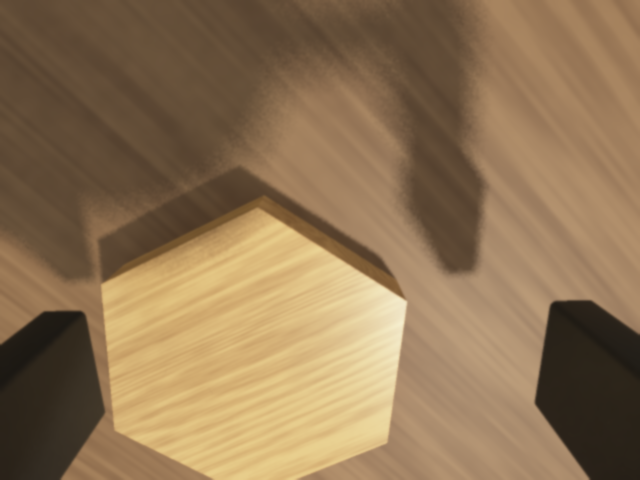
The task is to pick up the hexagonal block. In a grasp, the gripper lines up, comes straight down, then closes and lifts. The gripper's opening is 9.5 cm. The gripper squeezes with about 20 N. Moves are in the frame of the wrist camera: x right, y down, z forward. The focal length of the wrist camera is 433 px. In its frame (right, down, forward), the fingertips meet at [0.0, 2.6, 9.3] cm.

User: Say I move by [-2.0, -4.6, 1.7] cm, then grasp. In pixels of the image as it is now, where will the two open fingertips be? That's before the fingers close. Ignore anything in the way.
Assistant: [53, 163] and [428, 156]

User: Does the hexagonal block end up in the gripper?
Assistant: No.

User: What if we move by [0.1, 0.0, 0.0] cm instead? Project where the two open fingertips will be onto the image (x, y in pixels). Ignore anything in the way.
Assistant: [103, 364] and [547, 354]
